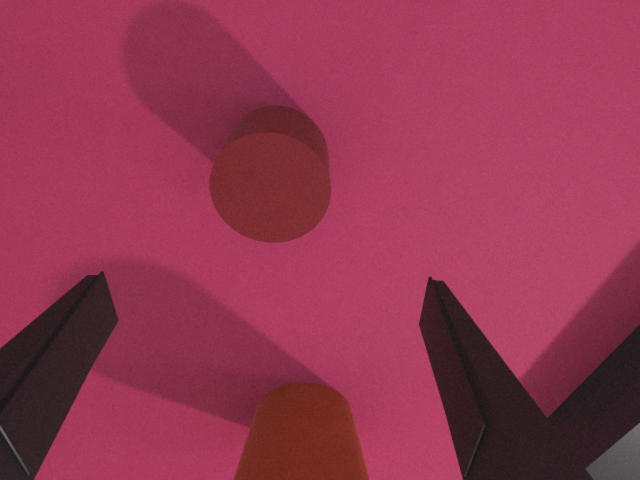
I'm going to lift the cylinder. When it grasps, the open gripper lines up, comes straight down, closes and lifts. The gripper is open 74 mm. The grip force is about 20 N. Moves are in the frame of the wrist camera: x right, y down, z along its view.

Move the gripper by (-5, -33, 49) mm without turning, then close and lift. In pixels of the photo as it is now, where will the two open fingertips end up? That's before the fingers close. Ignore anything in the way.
(166, 183) and (375, 187)

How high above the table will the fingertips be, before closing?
25 mm

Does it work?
Yes.

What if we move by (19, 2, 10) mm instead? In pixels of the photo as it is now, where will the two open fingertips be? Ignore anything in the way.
(205, 298) and (488, 302)

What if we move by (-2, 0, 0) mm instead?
(104, 296) and (415, 301)

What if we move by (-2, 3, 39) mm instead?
(163, 290) and (387, 293)

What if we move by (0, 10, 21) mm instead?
(147, 320) and (405, 323)
